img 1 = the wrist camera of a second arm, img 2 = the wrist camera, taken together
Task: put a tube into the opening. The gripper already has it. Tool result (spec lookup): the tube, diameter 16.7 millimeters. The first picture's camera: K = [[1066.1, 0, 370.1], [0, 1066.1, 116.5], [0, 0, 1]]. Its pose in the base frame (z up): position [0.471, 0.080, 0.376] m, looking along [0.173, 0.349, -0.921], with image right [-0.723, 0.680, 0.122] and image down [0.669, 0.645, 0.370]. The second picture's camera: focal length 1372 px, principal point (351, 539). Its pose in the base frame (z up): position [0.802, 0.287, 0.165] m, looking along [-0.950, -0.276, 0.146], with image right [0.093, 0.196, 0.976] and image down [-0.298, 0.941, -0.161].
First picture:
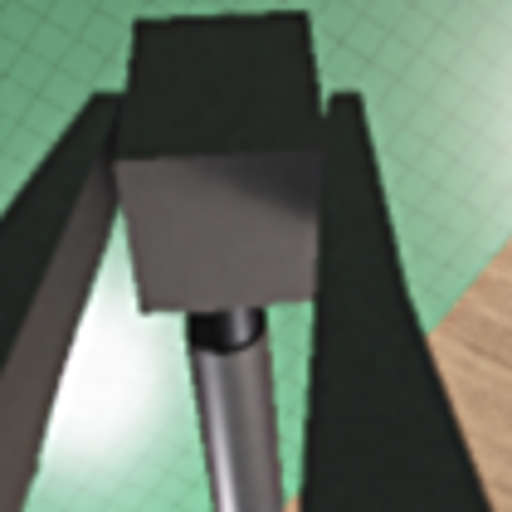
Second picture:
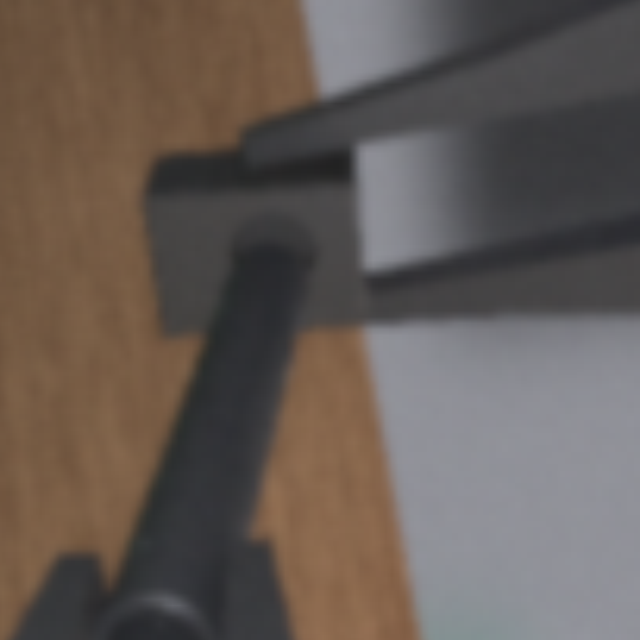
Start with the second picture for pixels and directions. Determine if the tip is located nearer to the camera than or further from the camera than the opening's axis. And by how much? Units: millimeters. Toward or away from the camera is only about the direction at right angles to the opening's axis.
1.1 mm nearer

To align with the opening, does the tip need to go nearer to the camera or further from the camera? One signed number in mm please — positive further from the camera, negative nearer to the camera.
1.1

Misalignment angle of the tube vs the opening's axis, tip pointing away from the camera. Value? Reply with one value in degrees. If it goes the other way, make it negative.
-1.8

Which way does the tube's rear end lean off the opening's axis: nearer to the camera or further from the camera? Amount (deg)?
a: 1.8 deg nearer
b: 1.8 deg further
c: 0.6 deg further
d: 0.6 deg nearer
b

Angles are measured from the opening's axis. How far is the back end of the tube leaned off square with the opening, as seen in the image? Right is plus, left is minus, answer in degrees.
-4.2°

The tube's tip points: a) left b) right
b
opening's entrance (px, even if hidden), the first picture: (223, 240)
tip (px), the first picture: (225, 321)
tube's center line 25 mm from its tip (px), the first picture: (235, 402)
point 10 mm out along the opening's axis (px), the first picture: (227, 281)
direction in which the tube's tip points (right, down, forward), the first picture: [0.00, -0.79, -0.62]
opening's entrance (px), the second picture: (273, 253)
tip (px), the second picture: (269, 281)
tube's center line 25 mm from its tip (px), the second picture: (254, 332)
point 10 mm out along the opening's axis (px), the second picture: (271, 269)
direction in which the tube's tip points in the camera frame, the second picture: [0.07, -0.54, 0.84]
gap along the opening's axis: 20.0 mm
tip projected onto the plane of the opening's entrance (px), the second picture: (273, 248)
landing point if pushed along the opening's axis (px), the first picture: (217, 241)
